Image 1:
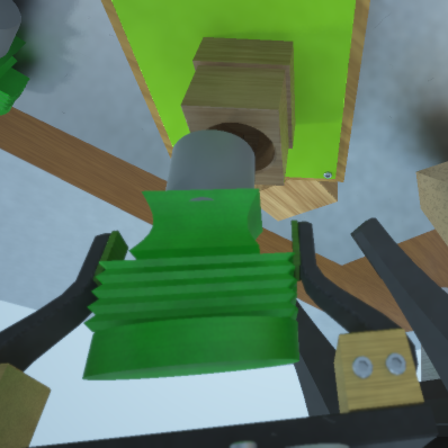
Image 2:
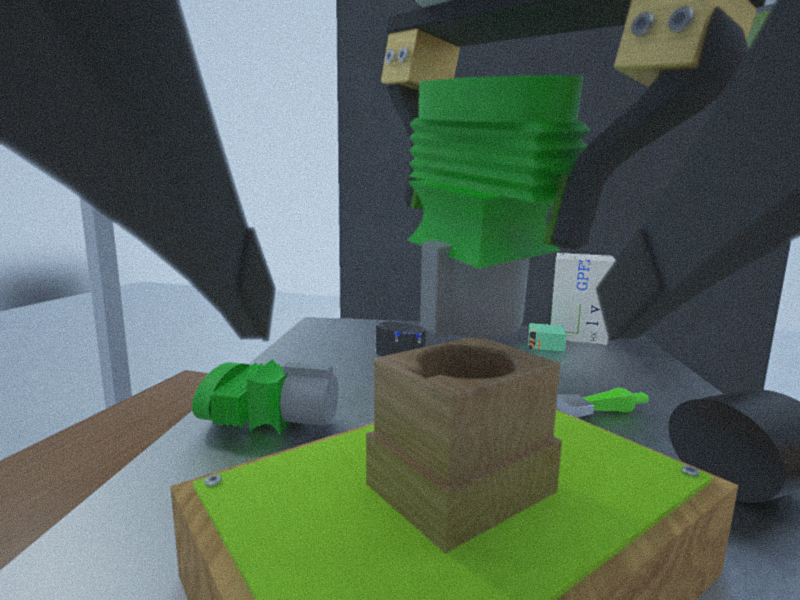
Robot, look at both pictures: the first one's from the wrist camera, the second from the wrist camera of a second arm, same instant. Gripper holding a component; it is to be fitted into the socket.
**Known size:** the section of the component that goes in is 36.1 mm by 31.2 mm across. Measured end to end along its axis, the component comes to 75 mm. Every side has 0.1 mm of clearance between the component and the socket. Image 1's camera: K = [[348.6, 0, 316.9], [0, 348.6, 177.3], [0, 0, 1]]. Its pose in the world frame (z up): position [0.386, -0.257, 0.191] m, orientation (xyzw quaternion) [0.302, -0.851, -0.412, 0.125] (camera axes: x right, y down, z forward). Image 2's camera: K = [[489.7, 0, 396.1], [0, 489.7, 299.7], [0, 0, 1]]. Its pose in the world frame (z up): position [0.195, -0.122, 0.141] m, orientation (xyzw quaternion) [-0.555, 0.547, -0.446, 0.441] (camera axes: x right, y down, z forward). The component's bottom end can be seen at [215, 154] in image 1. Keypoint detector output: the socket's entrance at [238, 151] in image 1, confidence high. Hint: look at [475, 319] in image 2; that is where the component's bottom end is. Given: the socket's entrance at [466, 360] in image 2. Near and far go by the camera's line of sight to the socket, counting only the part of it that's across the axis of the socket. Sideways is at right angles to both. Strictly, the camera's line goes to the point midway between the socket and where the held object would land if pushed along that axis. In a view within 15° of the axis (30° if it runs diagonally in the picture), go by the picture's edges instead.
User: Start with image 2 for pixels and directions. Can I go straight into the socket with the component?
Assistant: Not yet. Tilt the component's rear end 9.5 degrees away from the viewer, pivoting on its tip. Twist it 3.7 degrees anticlockwise, as seen from its rear end. Move the component 2.4 mm to the left and 10.9 mm toward the viewer. Then push it straight in.
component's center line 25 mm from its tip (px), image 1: [210, 210]
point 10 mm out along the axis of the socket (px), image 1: [234, 168]
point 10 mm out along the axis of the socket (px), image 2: [468, 330]
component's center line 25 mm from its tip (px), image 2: [480, 249]
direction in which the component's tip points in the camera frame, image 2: [0.00, 0.93, 0.37]
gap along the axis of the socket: 11.1 mm
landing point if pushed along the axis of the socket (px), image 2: [474, 350]
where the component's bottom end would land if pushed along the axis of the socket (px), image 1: [220, 134]
